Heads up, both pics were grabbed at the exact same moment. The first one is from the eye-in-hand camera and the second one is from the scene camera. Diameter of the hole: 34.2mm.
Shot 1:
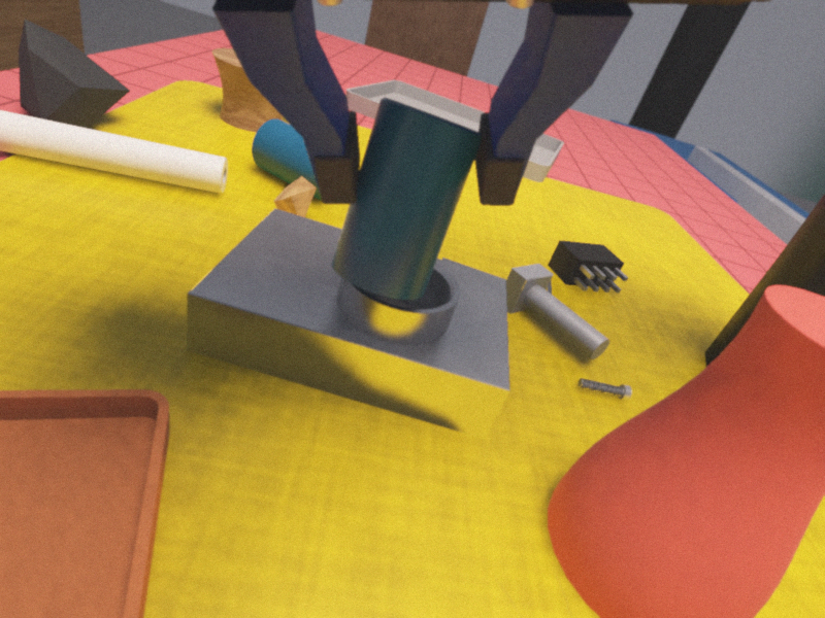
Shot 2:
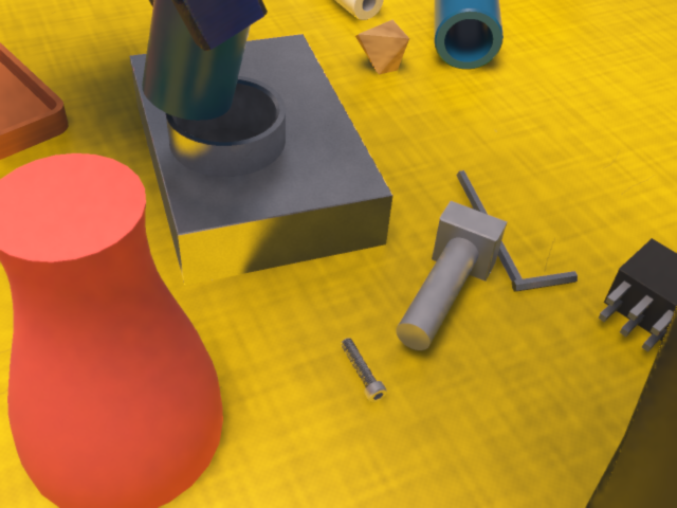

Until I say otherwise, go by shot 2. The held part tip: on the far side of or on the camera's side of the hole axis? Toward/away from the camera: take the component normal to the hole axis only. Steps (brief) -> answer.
Shot 2: lower end at (187, 92), hole at (225, 108)
Shot 1: lower end at (378, 277), hole at (403, 276)
Let g be the gap along the axis, d the offset away from shot 2's camera, and s the offset to the right in shot 2
s ≈ -12.3 mm
In shot 2 it looks 5.9 mm out along the axis: 0.81 g + 0.58 d + 0.02 s = 5.9
In shot 1 it looks -7.3 mm across the axis (right is positive): -0.98 d + 0.17 s = -7.3
Solving: g = 3.8 mm, d = 5.3 mm
Final answer: Far side
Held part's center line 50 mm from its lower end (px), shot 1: (433, 115)
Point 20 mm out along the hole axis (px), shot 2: (222, 57)
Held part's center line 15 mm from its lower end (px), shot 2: (195, 54)
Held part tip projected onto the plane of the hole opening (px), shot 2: (188, 101)
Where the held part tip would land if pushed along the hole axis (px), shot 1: (376, 287)

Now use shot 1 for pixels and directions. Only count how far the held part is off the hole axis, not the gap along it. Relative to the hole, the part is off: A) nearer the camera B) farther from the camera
A

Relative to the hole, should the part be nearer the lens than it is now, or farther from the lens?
Farther
